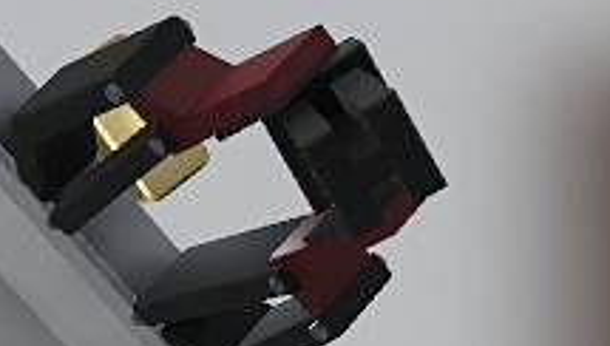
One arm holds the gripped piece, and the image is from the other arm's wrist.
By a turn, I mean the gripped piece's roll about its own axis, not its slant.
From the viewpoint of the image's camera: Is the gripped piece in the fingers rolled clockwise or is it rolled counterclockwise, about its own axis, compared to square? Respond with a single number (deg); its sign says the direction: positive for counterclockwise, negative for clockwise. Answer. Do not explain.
-10
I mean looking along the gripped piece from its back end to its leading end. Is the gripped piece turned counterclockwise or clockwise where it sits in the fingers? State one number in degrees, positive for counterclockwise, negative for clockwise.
+10
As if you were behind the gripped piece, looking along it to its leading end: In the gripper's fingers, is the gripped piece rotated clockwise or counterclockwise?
counterclockwise
